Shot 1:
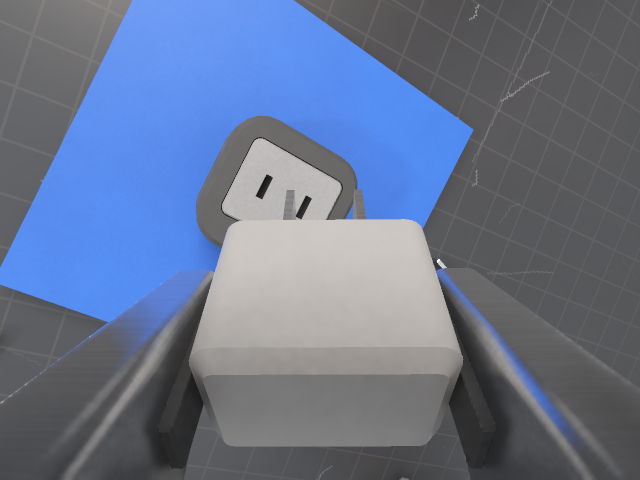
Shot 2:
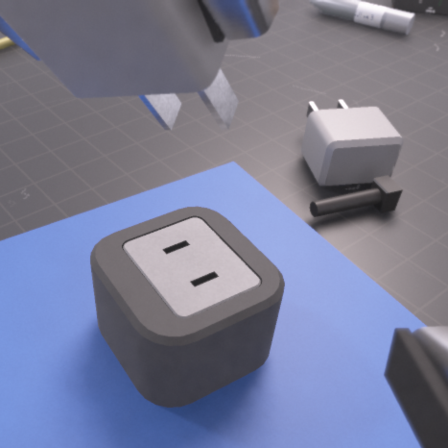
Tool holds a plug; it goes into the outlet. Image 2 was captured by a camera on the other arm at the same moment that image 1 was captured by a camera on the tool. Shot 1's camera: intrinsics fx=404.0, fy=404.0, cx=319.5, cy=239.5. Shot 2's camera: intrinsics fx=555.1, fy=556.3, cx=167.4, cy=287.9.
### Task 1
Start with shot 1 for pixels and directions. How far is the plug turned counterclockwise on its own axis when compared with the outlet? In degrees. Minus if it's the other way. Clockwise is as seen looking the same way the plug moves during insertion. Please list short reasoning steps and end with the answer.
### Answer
Across its leading end, its midline runs from (287, 202) to (360, 202)
Matched to the outlet, that would run from (292, 185) to (354, 218)
So it's rolled about 33° counterclockwise
Answer: 33
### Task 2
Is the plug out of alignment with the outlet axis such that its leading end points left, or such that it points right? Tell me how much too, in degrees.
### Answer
Right, 15 deg
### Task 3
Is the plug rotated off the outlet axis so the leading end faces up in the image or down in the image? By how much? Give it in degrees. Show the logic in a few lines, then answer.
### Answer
Leading end at (324, 202)
30 mm back along its center line: (325, 325)
If it were straight, that would be at (397, 221)
The difference has a component of 109.3 px down in the image
At about 7.43 px/mm, that's 109.3 / 7.43 = 14.7 mm
Its rear end leans asin(14.7 / 30) = 29° that way, so its leading end points up in the image
Answer: Up, 29 deg
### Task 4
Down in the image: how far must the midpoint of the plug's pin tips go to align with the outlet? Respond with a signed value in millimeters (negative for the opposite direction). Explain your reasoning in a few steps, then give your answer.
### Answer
Leading end at (324, 202), outlet at (284, 197)
Gap along the axis ≈ 37.3 mm
Pushed straight in, it lands at (284, 192)
Its miss has a component of 5.4 px up in the image
Scale that way ≈ 3.57 px/mm
Offset = 5.4 / 3.57 = 1.5 mm
Answer: 1.5
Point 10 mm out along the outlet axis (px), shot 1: (292, 199)
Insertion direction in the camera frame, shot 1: [-0.29, -0.17, 0.94]
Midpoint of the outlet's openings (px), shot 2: (189, 262)
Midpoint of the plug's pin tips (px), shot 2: (201, 117)
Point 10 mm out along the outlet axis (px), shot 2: (191, 230)
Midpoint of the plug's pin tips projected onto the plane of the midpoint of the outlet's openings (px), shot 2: (193, 258)
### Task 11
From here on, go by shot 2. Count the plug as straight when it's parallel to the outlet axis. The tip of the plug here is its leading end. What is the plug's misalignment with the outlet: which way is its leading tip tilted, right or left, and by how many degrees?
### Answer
Right, 27 degrees
